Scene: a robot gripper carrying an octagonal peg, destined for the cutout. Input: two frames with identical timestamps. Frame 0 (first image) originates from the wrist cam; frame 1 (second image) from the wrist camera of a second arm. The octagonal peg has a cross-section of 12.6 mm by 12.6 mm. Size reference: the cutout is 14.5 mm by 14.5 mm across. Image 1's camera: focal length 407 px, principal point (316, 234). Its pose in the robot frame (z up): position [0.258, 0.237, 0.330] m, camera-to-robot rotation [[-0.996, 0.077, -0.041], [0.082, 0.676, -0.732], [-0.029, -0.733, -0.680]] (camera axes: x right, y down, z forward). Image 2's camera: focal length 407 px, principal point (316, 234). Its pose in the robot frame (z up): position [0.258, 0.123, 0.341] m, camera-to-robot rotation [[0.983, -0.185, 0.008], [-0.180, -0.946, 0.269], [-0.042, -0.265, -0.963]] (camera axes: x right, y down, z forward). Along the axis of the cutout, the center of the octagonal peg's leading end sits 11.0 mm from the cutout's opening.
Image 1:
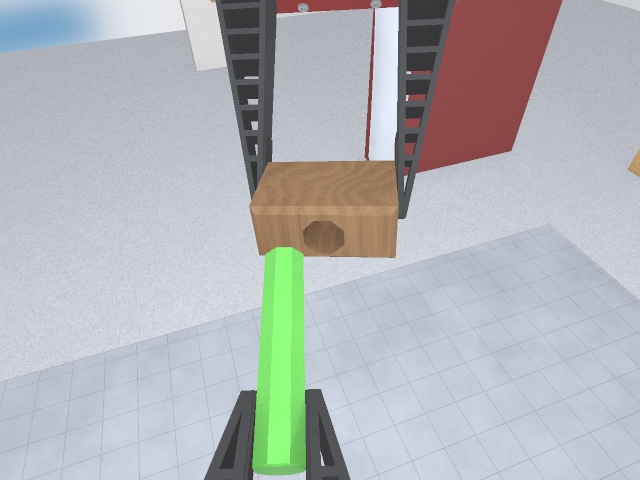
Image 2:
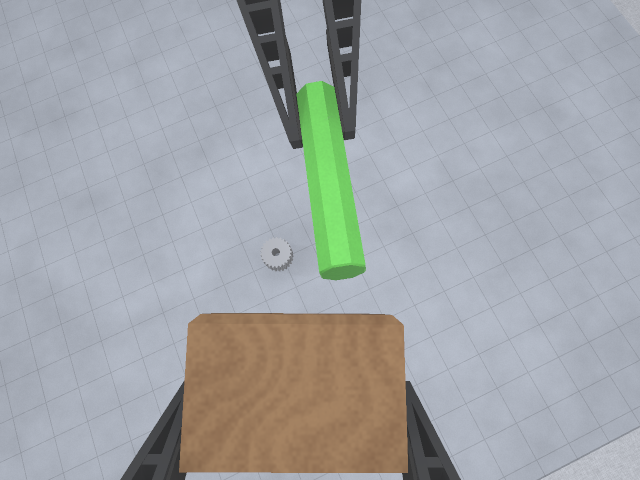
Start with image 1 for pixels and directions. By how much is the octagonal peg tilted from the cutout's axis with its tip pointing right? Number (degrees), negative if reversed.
-10
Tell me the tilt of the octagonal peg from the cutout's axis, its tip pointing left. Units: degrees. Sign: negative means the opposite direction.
10
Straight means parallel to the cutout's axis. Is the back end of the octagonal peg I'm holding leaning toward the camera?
No.
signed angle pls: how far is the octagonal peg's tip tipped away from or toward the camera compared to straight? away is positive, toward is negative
-11°
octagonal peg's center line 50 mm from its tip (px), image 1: (280, 414)
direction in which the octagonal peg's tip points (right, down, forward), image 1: [-0.03, -0.77, 0.63]
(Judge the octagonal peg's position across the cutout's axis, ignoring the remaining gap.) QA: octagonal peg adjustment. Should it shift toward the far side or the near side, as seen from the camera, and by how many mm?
Near side, 3.1 mm
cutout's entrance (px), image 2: (297, 313)
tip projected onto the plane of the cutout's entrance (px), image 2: (343, 314)
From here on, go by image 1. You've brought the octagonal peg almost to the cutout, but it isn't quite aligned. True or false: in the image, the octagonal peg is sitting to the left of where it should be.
True
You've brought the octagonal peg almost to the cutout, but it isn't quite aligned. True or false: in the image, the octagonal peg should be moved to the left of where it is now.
False
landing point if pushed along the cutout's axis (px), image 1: (289, 237)
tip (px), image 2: (343, 273)
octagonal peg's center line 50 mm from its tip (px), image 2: (320, 125)
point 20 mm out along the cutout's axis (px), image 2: (298, 239)
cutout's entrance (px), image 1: (323, 237)
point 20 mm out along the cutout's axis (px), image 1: (317, 276)
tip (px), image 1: (284, 257)
